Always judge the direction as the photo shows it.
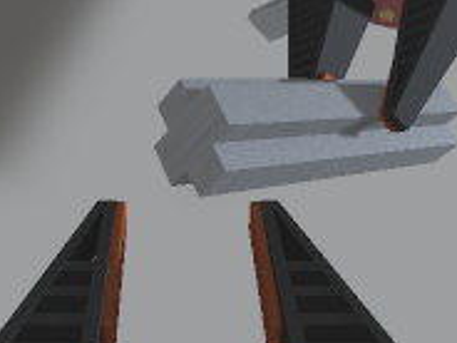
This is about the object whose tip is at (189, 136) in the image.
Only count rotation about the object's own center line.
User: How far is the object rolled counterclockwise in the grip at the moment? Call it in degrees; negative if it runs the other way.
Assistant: 23
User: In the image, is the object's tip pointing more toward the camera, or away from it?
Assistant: Toward
